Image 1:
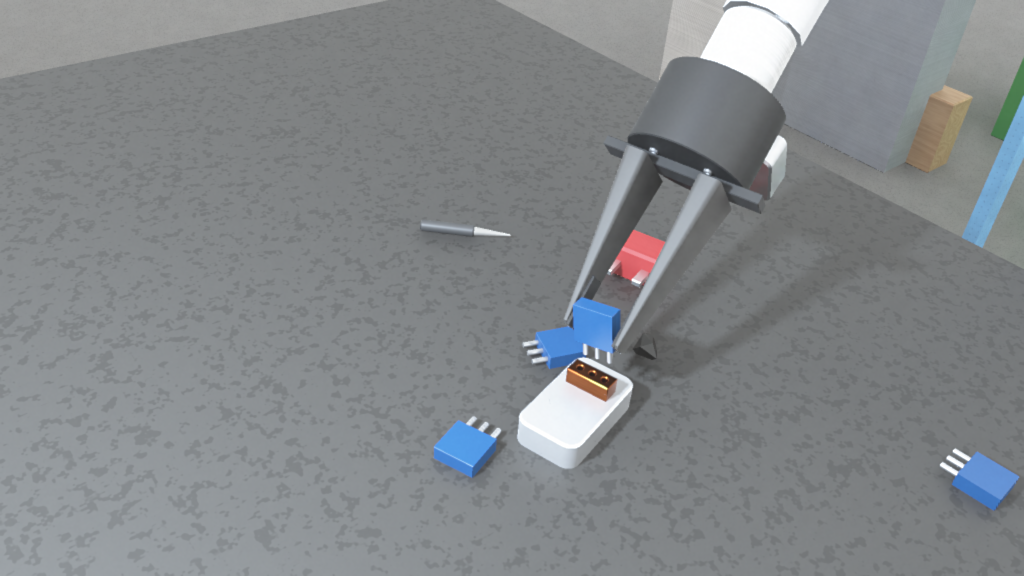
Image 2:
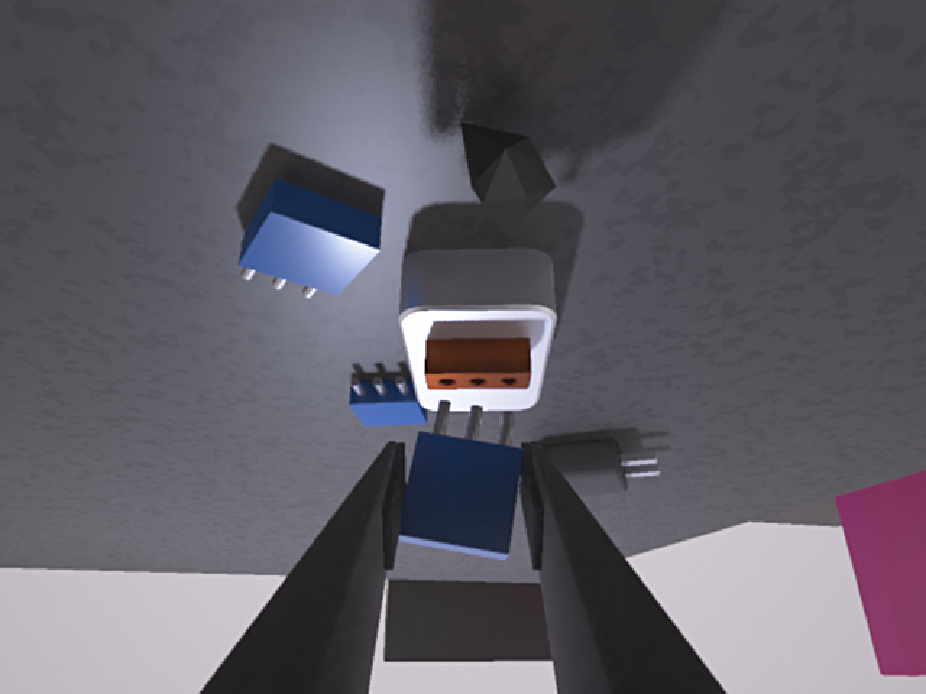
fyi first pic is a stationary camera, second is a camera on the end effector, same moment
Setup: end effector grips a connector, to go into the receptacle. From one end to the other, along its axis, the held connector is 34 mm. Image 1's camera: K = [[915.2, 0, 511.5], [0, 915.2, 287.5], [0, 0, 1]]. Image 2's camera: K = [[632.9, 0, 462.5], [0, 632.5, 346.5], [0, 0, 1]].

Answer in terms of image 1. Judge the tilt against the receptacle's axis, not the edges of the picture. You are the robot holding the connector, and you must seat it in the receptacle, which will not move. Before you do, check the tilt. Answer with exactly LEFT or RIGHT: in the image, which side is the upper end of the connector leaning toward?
LEFT
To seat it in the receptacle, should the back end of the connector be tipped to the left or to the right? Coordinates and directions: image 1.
right
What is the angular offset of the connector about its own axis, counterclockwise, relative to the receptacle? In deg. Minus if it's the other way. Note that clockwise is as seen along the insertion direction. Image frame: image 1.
-1
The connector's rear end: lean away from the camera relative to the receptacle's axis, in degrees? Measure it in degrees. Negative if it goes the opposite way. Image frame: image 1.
4
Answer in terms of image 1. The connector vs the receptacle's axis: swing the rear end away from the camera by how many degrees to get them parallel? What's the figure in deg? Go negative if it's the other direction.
-4
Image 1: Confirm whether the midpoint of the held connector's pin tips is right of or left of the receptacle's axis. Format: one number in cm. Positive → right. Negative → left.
0.17
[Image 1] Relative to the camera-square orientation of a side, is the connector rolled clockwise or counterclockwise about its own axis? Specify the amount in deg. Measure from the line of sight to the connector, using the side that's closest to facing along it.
Clockwise, 33°
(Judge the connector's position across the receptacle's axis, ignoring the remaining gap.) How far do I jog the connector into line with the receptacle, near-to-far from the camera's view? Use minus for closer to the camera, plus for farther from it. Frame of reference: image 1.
-4.3 mm
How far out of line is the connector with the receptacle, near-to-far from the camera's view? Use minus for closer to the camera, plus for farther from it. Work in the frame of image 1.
+4.3 mm
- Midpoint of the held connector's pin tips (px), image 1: (597, 357)
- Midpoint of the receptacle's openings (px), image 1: (592, 373)
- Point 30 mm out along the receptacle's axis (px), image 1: (598, 332)
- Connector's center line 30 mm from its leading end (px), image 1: (596, 313)
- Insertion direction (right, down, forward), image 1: [-0.07, 0.80, 0.60]
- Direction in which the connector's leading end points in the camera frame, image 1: [0.07, 0.85, 0.52]
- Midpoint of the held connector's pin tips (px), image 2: (477, 407)
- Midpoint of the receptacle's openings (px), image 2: (477, 382)
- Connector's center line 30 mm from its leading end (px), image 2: (455, 529)
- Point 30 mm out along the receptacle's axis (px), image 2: (479, 497)
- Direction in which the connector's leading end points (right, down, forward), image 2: [0.17, -0.89, 0.43]
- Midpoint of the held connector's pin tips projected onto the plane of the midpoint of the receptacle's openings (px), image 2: (476, 374)
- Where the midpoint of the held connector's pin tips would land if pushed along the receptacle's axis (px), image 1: (596, 368)
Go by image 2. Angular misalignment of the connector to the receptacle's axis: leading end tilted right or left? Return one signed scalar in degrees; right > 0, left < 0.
10
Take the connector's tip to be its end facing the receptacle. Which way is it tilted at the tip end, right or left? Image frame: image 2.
right
